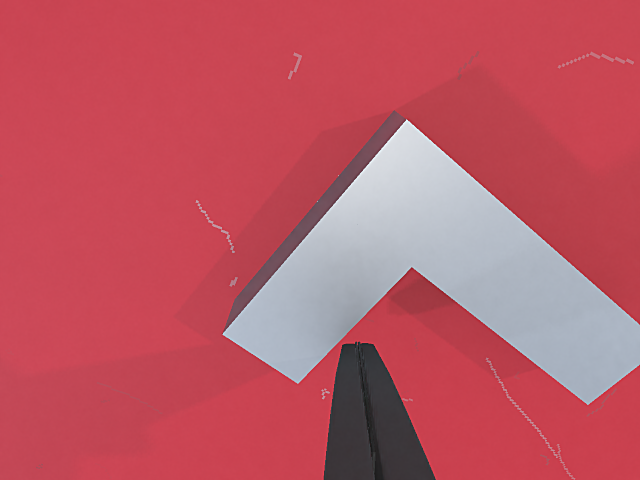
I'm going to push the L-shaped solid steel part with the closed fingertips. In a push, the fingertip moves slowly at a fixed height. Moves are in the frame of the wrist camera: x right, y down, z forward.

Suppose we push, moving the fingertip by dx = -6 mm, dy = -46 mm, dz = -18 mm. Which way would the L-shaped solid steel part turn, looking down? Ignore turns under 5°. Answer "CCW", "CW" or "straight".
CW
